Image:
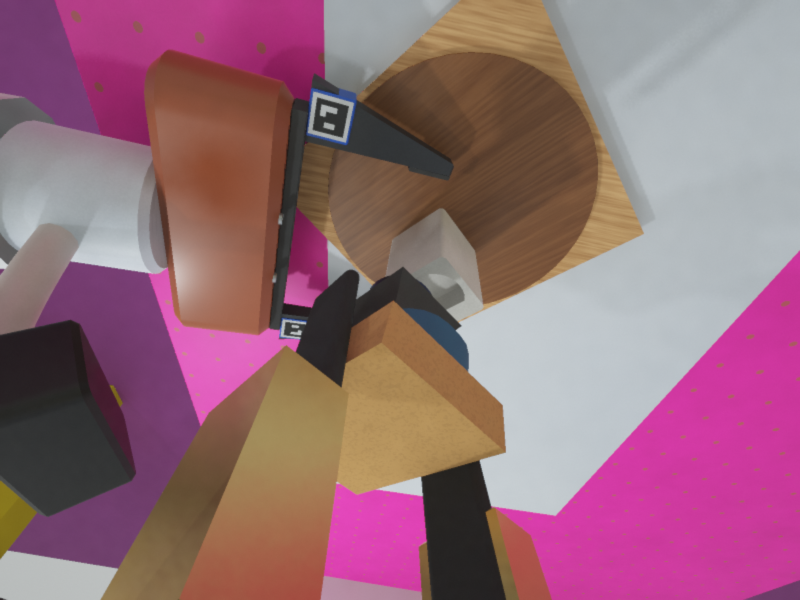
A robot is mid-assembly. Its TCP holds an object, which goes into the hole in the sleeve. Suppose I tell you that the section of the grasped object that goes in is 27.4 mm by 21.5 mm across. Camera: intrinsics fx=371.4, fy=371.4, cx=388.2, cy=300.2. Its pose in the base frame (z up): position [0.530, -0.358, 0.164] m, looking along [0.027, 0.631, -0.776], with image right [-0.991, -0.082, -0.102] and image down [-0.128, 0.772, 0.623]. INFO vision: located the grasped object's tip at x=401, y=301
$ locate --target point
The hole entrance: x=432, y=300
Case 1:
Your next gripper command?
Tilt the object's back end 5 degrees right, pivoting on its tip. Roll it 5 degrees clockwise, as seen from its back end. Move the object 13 mm right and 8 mm to the far side. Then push it straight in.

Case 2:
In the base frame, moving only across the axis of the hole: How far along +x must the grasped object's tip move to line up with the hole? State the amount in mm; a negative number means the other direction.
-14

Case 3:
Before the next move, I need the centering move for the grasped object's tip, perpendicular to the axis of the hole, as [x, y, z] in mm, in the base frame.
[-13.9, 6.9, 0.0]

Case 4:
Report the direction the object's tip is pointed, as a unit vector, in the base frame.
[-0.08, 0.01, -1.00]
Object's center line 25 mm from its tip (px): x=389, y=344
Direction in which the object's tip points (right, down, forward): [0.18, -0.61, 0.77]
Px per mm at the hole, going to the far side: 1.8
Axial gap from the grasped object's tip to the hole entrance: 12 mm
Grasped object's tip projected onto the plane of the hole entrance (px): x=403, y=283
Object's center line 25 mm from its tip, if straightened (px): x=395, y=345
